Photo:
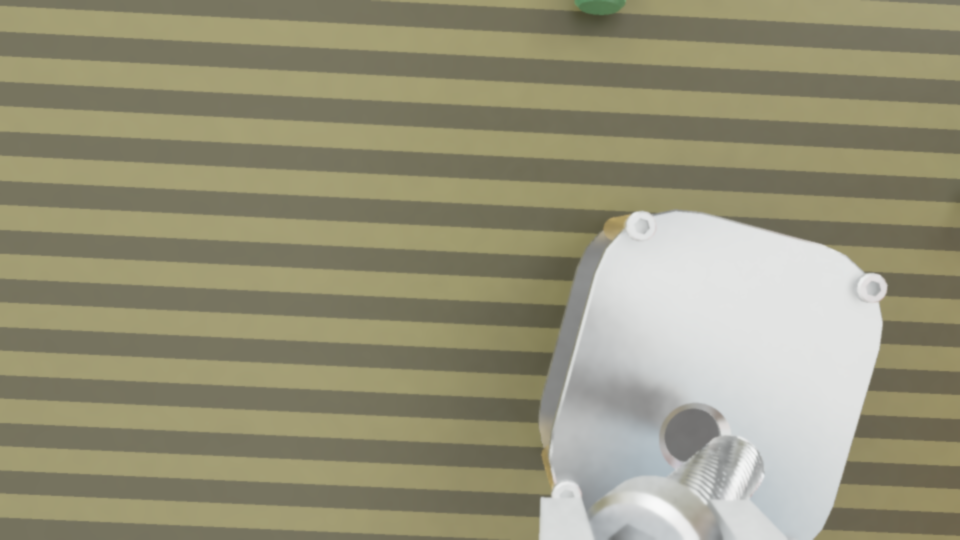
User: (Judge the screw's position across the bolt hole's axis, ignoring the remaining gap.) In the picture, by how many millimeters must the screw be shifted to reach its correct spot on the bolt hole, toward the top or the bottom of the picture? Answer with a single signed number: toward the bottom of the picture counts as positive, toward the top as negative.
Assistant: +0.8 mm
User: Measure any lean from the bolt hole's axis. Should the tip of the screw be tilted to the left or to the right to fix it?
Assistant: The tip should be tilted to the left.
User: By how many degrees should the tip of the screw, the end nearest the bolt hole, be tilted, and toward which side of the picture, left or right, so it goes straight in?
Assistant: 33.9° to the left
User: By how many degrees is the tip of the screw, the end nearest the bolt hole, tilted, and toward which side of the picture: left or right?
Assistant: 33.9° to the right
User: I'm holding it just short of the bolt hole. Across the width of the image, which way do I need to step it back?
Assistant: To the left.
